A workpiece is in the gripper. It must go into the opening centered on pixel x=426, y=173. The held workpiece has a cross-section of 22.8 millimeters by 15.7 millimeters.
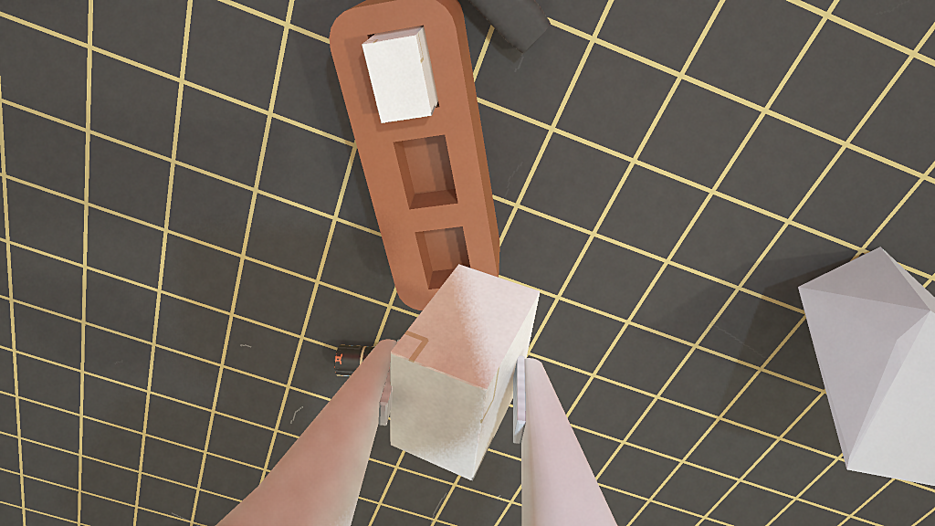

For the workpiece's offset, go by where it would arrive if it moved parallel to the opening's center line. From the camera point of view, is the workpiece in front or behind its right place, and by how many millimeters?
In front, 11.1 mm
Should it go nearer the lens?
No
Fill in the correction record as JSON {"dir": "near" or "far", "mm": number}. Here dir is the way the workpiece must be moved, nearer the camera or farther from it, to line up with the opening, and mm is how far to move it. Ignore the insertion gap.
{"dir": "far", "mm": 11.1}
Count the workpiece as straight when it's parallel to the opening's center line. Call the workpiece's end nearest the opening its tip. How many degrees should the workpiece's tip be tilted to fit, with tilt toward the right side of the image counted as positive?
-18.4°
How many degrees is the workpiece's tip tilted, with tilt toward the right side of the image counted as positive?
18.4°
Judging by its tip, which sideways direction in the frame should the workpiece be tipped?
Left
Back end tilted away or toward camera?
away
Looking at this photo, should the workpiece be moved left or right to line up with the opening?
It should be moved left.
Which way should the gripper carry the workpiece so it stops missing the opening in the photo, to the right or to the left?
It should carry it to the left.
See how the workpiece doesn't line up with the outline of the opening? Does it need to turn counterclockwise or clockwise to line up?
counterclockwise
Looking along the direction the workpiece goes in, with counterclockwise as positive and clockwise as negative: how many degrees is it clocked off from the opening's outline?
-15.9°
